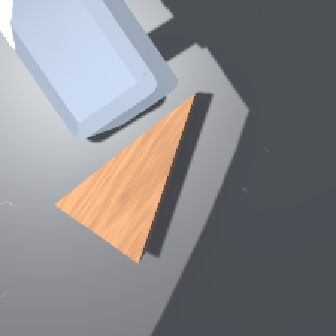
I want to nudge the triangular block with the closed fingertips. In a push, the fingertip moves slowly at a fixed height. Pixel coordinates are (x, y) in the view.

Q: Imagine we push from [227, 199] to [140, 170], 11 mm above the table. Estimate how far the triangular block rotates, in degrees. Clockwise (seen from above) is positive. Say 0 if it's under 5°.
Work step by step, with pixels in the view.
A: In the view, it goes mostly left.
The center of mass is at [133, 183].
The push's line passes above the center of mass.
Pushing left, above the center of mass, turns it counterclockwise.
Answer: -33
